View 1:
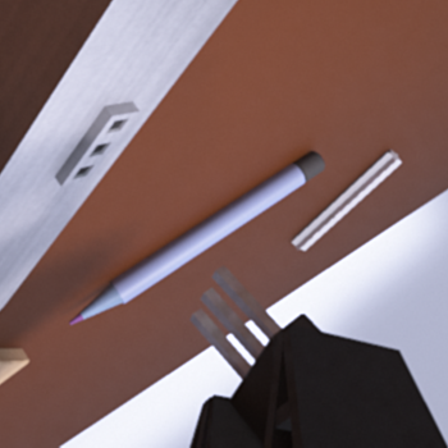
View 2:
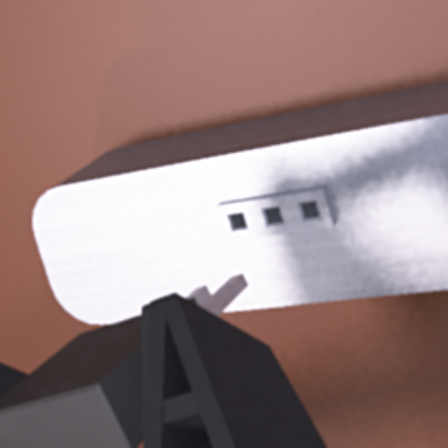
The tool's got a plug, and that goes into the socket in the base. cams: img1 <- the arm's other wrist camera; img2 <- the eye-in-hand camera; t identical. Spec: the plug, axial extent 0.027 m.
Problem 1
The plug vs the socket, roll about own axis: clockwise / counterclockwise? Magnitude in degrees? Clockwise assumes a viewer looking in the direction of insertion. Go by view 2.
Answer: counterclockwise, 13°
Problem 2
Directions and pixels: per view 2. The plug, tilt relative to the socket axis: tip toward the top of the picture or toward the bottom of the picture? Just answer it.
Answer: up
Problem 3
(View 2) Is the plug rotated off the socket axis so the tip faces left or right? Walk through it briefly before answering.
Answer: Tip at x=204, y=292
20 mm back along its center line: x=98, y=389
If it were straight, that would be at x=125, y=388
The difference has a component of 29.2 px left
At about 10.28 px/mm, that's 29.2 / 10.28 = 2.8 mm
Its rear end leans asin(2.8 / 20) = 8° that way, so its tip points right
=> right
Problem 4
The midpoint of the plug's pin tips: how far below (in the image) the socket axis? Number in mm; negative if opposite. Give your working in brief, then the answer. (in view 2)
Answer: Tip at x=204, y=292, socket at x=272, y=216
Gap along the axis ≈ 24.7 mm
Pushed straight in, it lands at x=271, y=211
Its miss has a component of 5.2 px toward the top of the picture
Scale that way ≈ 7.12 px/mm
Offset = 5.2 / 7.12 = 0.7 mm
=> -0.7
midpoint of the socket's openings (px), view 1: x=100, y=149
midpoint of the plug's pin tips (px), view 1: x=206, y=293
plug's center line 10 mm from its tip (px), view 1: x=257, y=350
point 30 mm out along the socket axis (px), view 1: x=226, y=328
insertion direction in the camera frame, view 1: [-0.60, -0.76, 0.24]
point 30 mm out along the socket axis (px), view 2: x=187, y=321
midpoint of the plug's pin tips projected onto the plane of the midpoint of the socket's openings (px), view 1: x=103, y=149
